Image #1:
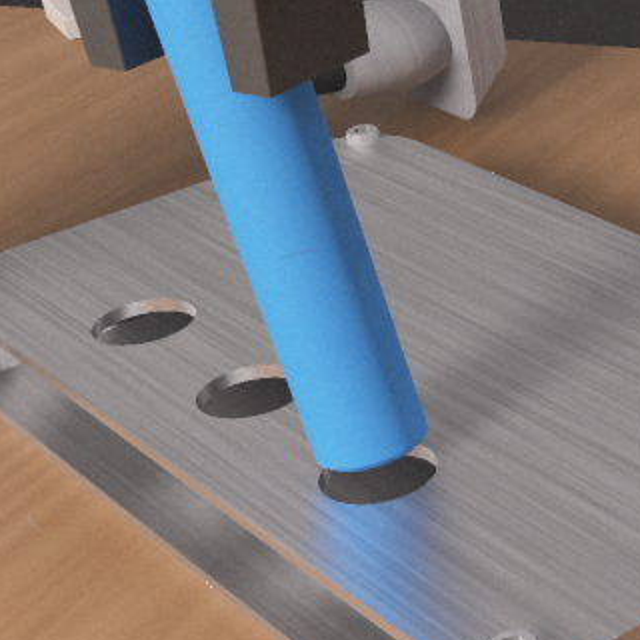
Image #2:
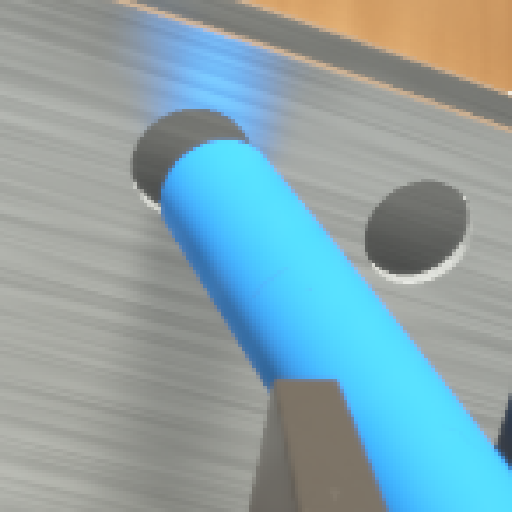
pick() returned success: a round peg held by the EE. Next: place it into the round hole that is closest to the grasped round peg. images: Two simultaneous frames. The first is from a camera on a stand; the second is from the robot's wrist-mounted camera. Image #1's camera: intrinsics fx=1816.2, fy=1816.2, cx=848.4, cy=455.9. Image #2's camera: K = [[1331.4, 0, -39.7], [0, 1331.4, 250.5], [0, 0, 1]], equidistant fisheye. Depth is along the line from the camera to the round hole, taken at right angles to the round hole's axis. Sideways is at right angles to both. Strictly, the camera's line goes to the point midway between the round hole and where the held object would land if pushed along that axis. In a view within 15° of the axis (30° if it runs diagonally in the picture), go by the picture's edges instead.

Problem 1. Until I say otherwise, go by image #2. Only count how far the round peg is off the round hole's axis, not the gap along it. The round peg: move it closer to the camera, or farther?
Closer
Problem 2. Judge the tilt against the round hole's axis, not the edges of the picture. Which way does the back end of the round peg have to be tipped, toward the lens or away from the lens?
Toward the lens
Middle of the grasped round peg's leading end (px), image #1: [374, 447]
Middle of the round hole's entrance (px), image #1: [378, 472]
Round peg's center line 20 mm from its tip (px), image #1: [322, 301]
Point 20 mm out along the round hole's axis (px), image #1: [346, 329]
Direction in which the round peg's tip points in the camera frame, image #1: [0.20, 0.88, 0.44]
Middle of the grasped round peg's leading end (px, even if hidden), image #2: [215, 191]
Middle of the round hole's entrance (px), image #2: [192, 164]
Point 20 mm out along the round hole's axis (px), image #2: [220, 247]
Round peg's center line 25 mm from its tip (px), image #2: [293, 301]
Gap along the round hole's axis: 1 mm
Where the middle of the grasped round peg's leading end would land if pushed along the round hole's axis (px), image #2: [213, 186]
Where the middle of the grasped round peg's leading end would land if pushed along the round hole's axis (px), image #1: [376, 456]
